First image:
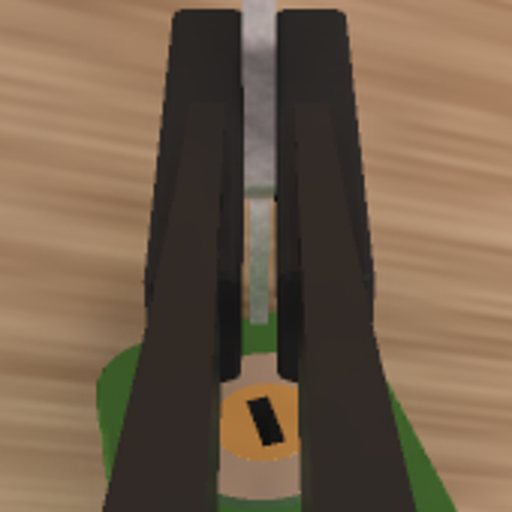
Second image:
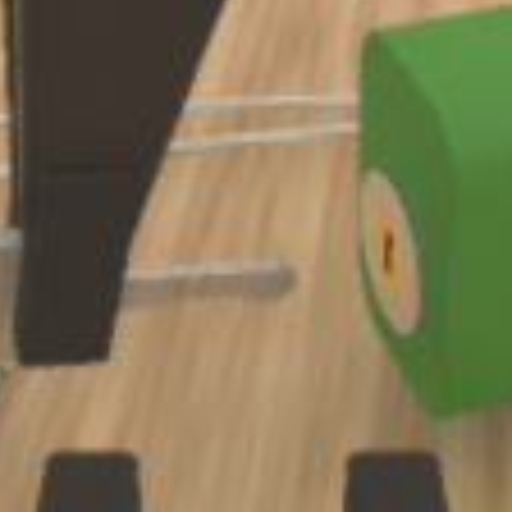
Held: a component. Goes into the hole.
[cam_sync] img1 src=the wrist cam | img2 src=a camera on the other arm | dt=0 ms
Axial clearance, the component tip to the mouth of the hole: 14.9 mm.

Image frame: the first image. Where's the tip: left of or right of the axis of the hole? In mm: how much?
right, 0.2 mm

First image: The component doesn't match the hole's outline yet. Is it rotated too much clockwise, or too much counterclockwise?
It's rotated too much clockwise.

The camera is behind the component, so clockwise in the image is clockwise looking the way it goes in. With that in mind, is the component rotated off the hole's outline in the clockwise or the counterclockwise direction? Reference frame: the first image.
It's rotated off in the clockwise direction.

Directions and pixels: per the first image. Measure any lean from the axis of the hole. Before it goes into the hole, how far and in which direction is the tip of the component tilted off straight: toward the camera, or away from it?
9° away from the camera

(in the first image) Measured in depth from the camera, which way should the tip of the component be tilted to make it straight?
Toward the camera

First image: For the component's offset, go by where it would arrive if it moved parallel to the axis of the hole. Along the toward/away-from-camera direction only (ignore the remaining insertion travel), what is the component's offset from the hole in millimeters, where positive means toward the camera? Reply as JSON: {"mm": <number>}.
{"mm": -1.9}

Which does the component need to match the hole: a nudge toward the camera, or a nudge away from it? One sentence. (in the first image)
It needs a nudge toward the camera.

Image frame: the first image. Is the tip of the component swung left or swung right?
It's swung left.
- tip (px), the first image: (259, 316)
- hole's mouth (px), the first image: (265, 421)
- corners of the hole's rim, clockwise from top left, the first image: (246, 401), (267, 396), (286, 441), (263, 447)
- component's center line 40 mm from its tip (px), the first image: (259, 56)
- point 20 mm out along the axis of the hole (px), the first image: (256, 292)
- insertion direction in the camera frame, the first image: [0.06, 0.93, 0.36]
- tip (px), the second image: (295, 280)
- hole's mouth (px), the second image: (388, 253)
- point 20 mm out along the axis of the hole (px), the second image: (263, 279)
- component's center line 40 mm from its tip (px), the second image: (34, 296)
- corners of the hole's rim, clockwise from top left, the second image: (385, 224), (392, 235), (391, 280), (385, 269)
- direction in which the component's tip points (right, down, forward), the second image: [0.96, -0.07, 0.28]
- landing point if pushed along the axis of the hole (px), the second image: (387, 260)
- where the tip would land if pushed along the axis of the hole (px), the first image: (266, 410)

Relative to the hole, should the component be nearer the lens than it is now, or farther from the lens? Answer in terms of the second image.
Nearer

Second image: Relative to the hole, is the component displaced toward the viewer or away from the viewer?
Away from the viewer
